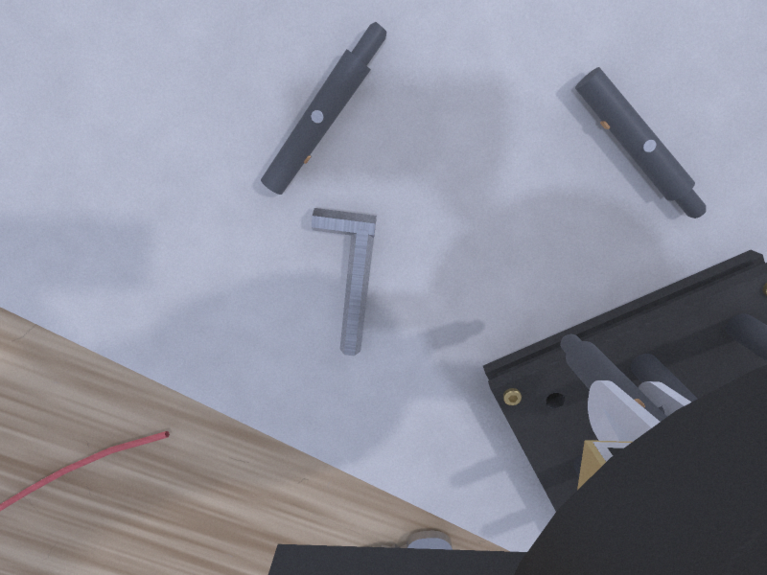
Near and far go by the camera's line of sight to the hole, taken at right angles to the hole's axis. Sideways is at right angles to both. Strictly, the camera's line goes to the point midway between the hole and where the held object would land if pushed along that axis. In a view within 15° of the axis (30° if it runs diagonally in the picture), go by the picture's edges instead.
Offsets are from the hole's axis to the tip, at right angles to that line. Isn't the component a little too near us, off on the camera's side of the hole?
Yes
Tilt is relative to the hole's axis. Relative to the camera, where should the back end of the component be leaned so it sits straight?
Away from the camera
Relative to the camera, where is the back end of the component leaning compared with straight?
Toward the camera
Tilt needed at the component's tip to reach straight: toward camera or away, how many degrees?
Toward, 4.6°
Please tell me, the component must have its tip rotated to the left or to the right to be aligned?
To the right.
